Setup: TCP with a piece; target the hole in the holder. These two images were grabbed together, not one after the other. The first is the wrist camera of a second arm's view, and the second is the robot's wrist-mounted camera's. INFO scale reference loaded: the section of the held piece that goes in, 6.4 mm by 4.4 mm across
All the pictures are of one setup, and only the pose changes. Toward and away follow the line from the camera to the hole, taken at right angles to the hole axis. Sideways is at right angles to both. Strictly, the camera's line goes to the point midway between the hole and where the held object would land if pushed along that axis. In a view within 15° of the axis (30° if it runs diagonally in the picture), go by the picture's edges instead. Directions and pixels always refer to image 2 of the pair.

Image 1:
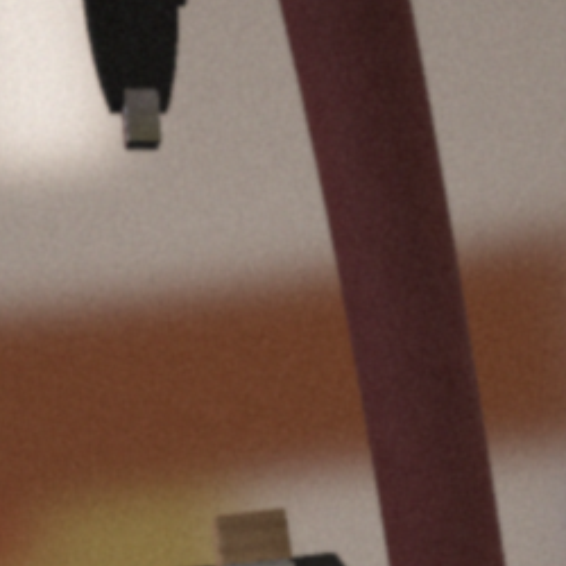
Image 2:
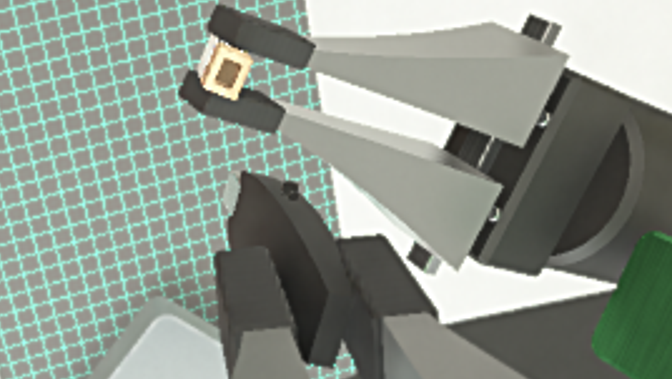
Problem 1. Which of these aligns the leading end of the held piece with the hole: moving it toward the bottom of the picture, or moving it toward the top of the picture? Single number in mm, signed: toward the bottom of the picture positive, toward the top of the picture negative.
-7.8

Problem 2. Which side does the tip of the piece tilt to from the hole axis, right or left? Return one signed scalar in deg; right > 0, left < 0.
-6

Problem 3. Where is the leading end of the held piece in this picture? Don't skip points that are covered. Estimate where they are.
(236, 187)

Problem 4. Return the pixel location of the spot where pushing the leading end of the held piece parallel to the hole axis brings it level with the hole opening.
(207, 104)

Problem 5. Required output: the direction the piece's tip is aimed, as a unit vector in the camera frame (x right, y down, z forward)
[-0.14, -0.25, 0.96]

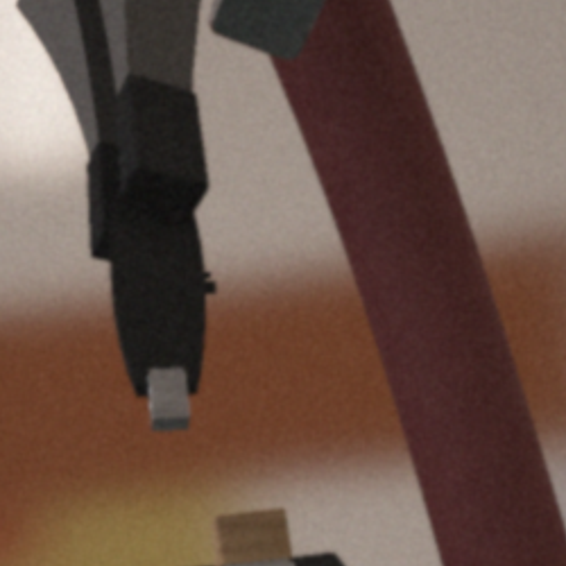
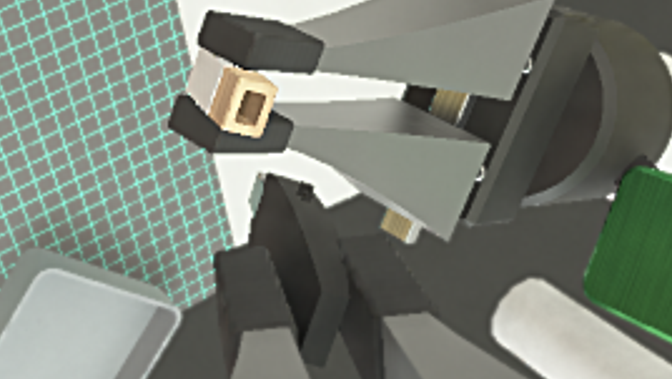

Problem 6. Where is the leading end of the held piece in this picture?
(263, 189)

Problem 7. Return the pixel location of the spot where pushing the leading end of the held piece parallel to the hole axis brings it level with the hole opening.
(231, 155)

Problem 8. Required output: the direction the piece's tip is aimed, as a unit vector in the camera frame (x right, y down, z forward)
[-0.04, -0.24, 0.97]

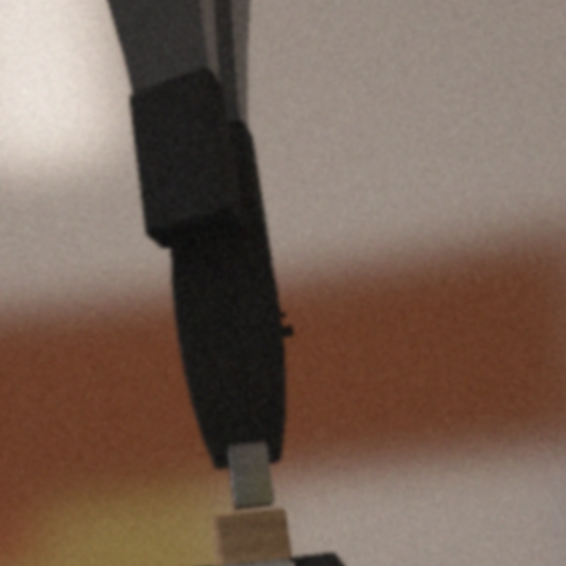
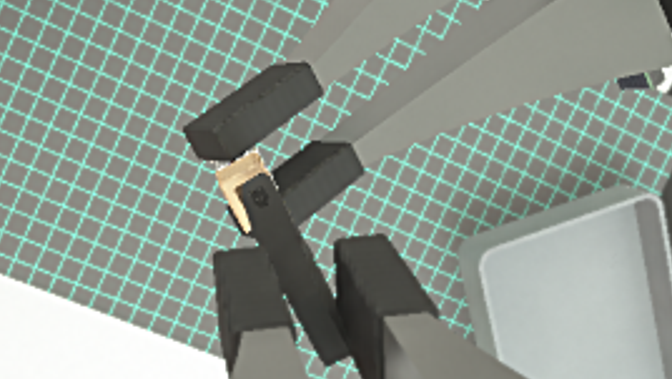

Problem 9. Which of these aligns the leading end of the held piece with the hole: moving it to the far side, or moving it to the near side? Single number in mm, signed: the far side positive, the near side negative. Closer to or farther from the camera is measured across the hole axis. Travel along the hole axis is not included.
+1.3

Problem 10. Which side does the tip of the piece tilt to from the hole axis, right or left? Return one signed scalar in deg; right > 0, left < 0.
0

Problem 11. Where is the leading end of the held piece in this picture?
(262, 189)

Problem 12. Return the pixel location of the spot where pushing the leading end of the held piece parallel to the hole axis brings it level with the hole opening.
(261, 187)

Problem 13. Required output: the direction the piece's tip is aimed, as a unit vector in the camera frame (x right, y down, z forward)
[-0.04, -0.24, 0.97]

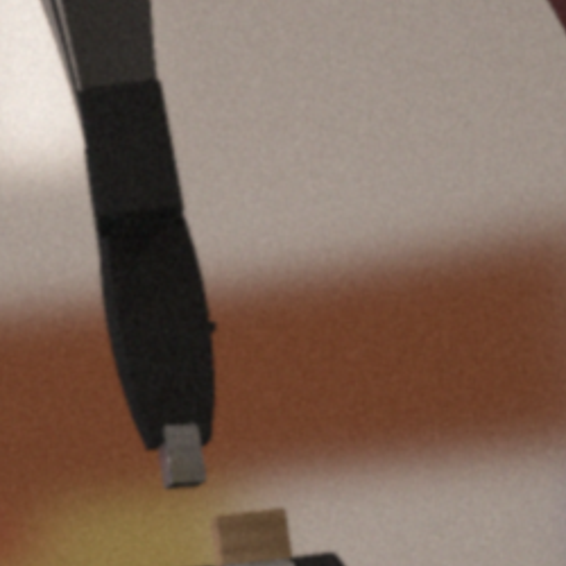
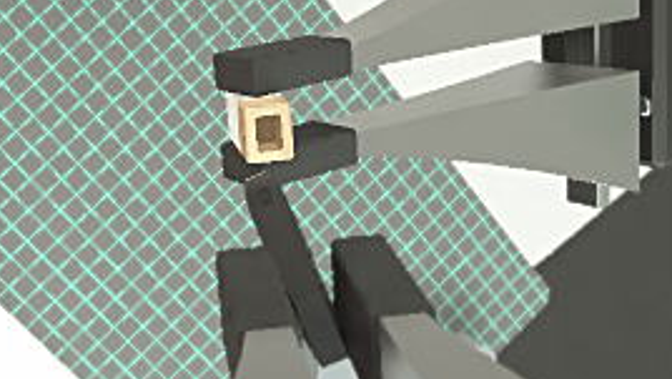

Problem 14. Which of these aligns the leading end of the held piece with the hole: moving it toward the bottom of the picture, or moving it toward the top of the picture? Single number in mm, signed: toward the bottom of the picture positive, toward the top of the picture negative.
-9.3

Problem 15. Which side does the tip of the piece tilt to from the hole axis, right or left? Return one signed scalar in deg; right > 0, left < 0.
+3

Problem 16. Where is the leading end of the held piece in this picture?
(262, 189)

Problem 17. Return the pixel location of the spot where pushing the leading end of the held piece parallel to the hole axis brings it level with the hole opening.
(256, 180)

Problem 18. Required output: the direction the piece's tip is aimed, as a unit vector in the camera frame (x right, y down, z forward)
[-0.04, -0.24, 0.97]

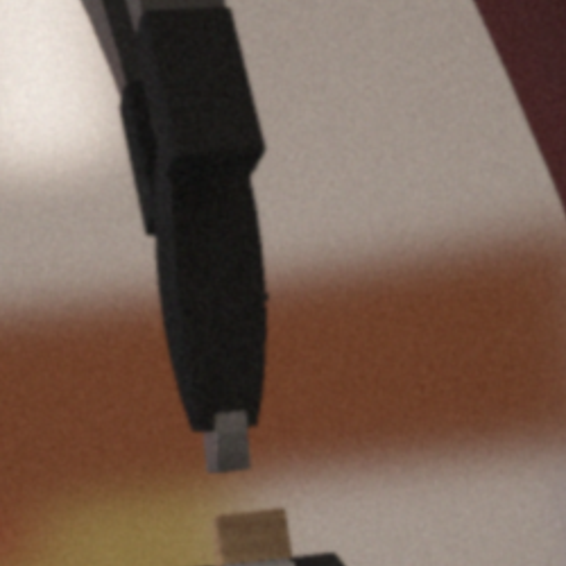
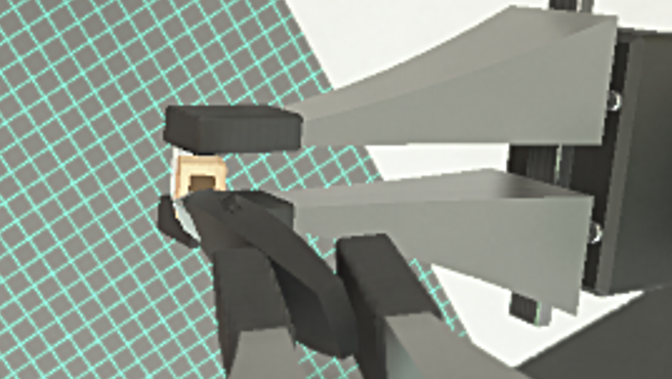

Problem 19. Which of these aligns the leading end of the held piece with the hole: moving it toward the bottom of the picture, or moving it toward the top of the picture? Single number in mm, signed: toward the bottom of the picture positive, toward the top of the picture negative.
-1.3

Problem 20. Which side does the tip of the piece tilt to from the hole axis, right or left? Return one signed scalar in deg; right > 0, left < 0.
-16

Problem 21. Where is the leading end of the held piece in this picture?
(187, 210)

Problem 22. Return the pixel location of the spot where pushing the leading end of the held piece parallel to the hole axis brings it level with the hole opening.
(184, 199)

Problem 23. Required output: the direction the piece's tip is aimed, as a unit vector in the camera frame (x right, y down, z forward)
[-0.32, -0.16, 0.93]
